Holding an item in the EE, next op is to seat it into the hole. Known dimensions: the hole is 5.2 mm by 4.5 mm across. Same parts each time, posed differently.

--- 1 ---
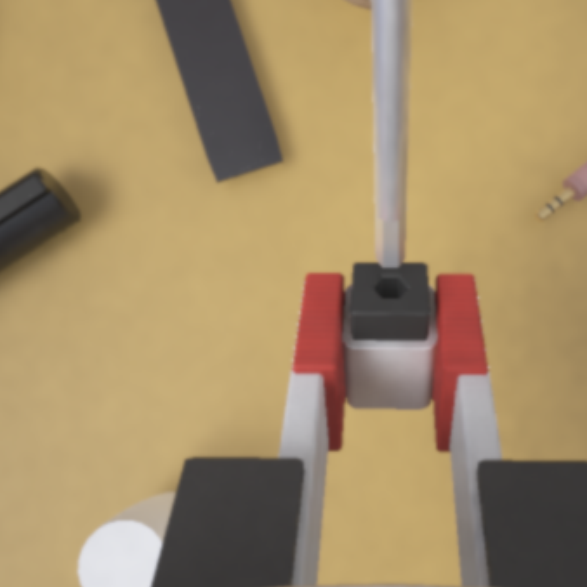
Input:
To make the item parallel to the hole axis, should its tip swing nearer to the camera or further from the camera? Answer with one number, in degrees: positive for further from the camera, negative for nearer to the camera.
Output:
0
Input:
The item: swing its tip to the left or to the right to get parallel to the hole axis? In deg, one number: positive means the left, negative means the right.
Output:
0
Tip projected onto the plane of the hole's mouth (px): (390, 274)
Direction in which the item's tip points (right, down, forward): [0.01, 0.69, 0.72]
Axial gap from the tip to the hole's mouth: 3.2 mm

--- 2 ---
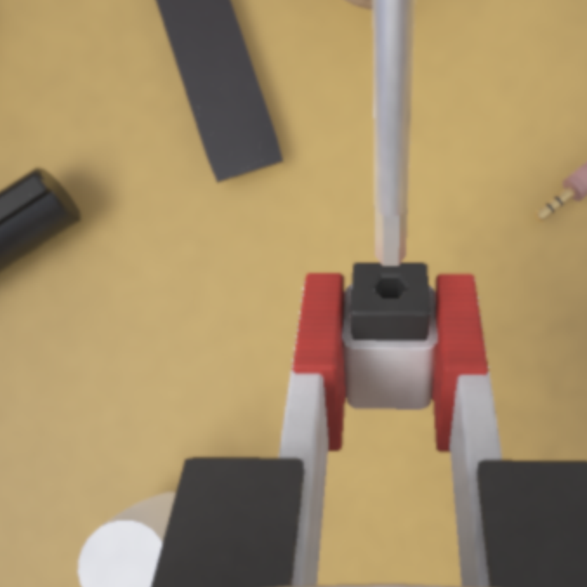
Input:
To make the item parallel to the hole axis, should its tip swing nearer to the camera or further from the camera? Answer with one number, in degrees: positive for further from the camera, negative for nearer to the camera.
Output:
0
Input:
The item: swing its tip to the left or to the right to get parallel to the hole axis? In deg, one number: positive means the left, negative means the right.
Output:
0
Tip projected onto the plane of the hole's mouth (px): (390, 286)
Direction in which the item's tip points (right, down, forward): [0.01, 0.70, 0.72]
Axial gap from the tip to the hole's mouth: 6.3 mm

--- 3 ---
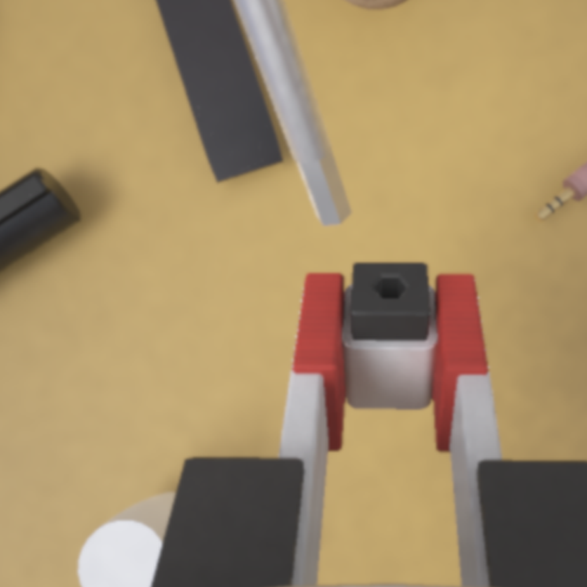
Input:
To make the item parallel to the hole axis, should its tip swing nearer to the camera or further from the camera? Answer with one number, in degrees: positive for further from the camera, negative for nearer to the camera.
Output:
1
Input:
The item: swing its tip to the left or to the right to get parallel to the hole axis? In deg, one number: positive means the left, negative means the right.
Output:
12
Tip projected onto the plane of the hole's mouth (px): (341, 322)
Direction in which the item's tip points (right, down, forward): [0.22, 0.69, 0.69]
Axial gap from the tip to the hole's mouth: 20.9 mm

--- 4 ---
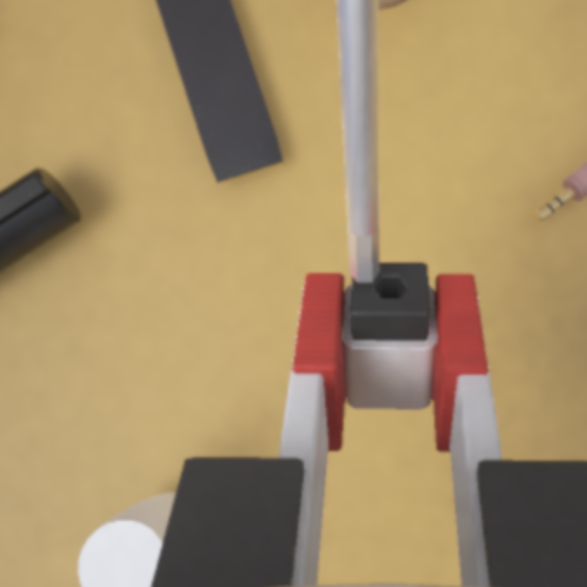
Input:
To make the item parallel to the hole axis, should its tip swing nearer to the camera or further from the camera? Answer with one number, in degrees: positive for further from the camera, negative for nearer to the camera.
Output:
0
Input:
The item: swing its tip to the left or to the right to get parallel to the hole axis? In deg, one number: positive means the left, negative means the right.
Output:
0
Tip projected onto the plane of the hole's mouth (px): (364, 279)
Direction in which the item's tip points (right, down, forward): [0.01, 0.70, 0.72]
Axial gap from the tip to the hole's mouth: 1.3 mm

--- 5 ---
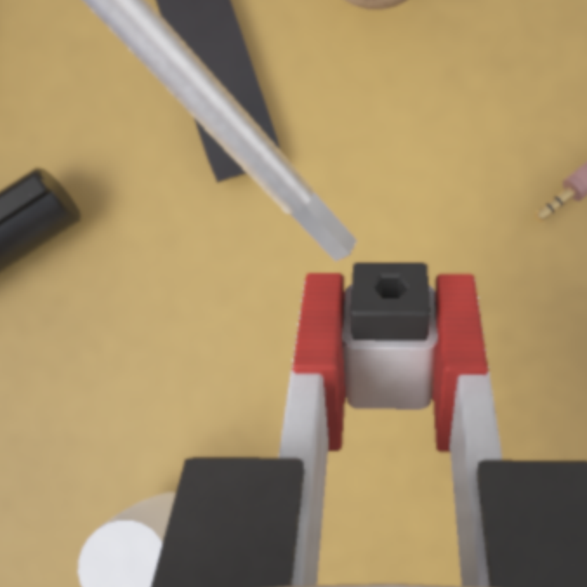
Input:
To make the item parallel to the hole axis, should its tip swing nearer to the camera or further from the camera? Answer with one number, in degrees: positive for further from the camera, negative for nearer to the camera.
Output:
1
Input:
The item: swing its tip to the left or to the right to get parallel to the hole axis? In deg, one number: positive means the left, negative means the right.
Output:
32
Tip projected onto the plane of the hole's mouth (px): (348, 320)
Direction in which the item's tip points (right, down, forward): [0.54, 0.59, 0.60]
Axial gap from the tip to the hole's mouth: 14.7 mm

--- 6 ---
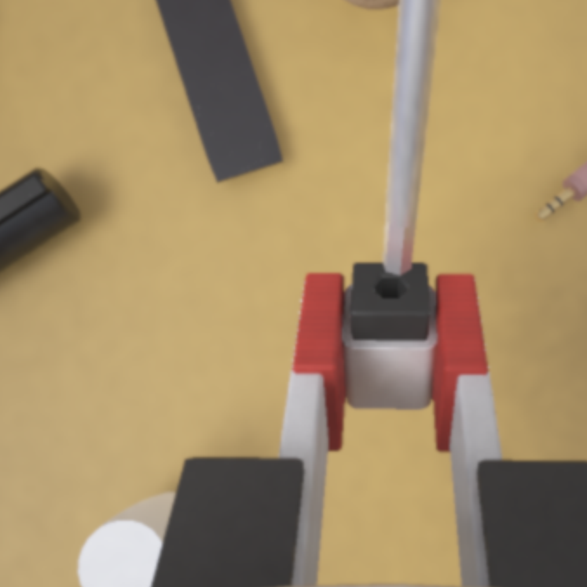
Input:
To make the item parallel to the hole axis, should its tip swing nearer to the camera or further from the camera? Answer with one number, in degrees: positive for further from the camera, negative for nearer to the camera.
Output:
0
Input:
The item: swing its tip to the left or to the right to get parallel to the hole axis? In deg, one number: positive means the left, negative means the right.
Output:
-3
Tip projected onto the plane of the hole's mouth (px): (396, 279)
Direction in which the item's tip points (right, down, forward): [-0.04, 0.69, 0.72]
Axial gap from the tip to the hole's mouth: 3.0 mm

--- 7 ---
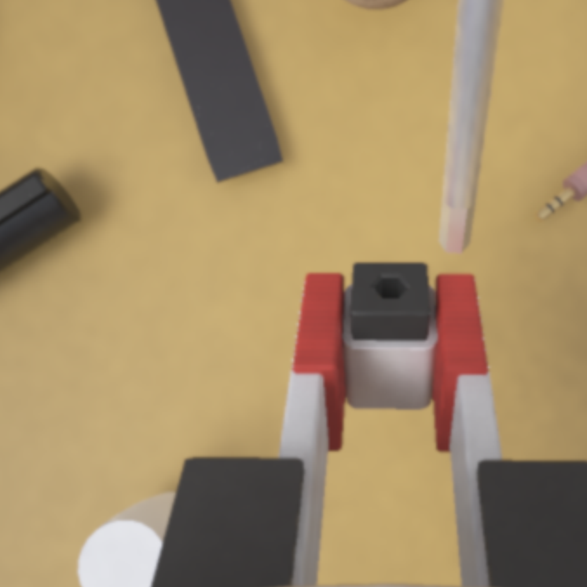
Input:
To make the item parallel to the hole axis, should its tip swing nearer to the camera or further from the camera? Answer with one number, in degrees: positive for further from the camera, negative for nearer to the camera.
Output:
-7
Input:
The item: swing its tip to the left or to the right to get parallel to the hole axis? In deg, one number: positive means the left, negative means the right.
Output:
0
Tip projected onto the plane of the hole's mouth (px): (450, 280)
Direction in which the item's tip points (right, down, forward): [0.03, 0.60, 0.80]
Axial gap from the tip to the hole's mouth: 7.9 mm

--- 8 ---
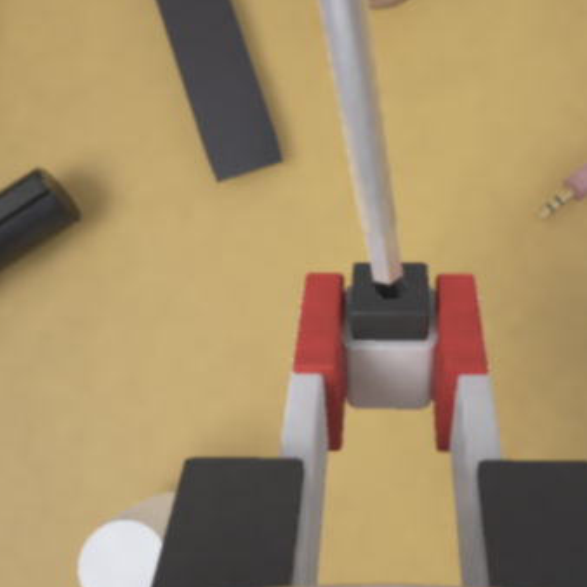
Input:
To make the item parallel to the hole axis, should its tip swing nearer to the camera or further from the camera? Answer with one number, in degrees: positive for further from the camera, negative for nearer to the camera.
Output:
-4
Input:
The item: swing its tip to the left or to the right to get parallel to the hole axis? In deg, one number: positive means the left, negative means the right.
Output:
6
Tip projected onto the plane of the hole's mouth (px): (386, 321)
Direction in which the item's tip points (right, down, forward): [0.12, 0.64, 0.76]
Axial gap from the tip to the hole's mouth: 10.4 mm
